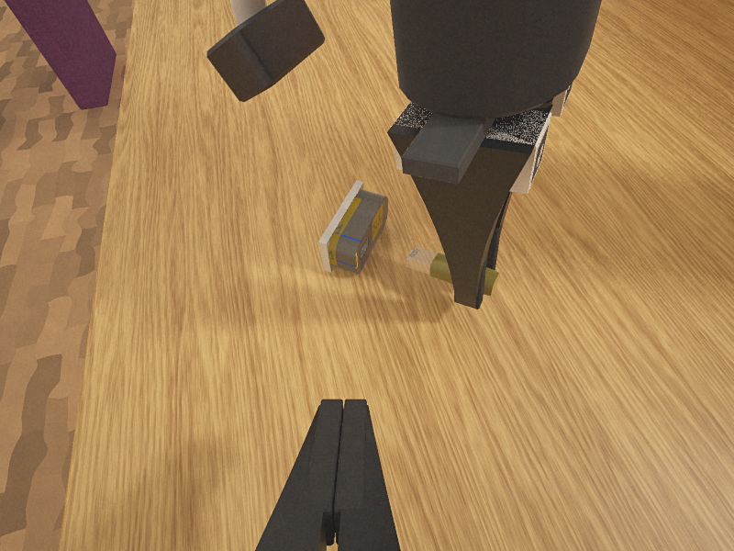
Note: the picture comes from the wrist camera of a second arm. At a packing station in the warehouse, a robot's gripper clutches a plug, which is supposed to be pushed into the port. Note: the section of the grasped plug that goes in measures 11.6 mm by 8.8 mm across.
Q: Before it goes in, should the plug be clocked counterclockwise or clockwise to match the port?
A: counterclockwise

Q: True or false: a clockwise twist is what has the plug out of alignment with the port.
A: True

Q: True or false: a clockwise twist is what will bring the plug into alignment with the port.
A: False

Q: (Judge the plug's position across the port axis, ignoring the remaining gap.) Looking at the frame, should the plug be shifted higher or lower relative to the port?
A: Lower

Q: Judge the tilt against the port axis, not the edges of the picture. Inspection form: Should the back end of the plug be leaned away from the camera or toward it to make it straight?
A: The back end should be leaned 11° away from the camera.

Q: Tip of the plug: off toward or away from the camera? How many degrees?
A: Away, 11°

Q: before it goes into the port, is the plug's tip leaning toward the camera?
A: no
